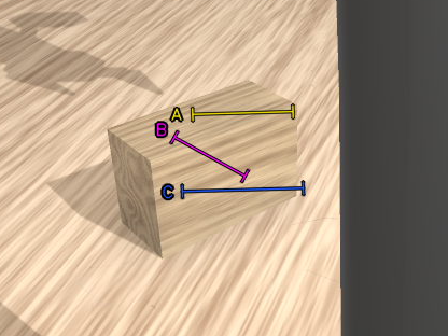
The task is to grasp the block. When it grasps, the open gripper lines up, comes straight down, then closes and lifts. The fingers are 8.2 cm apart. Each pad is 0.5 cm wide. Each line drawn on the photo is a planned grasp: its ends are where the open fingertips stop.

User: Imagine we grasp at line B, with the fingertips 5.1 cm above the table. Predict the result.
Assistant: It's held firmly, and lifts cleanly.
